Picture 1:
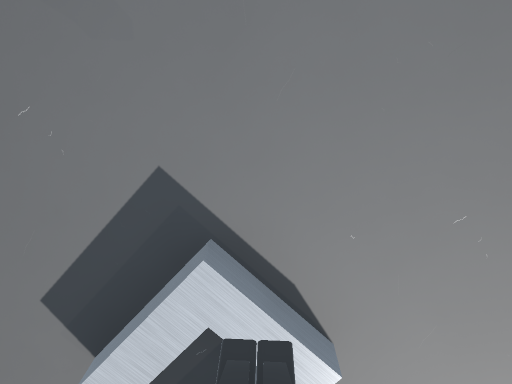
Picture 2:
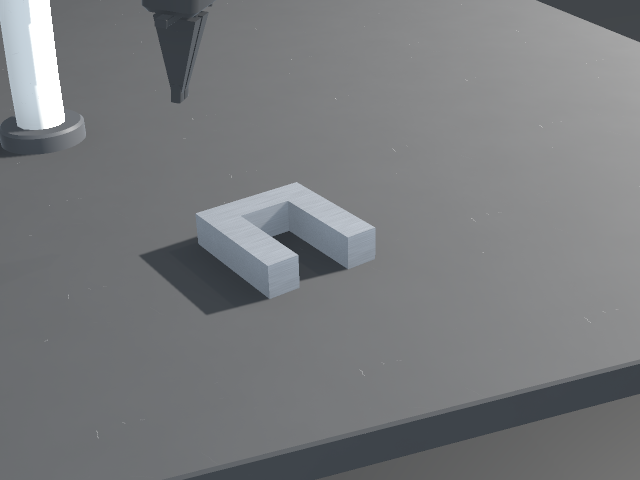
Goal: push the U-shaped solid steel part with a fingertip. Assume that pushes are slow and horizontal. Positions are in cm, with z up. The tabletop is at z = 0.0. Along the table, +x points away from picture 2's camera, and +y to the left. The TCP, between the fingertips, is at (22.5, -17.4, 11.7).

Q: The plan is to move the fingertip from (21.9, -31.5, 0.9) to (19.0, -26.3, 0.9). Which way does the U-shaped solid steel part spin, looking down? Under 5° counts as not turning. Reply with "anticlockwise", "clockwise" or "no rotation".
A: no rotation
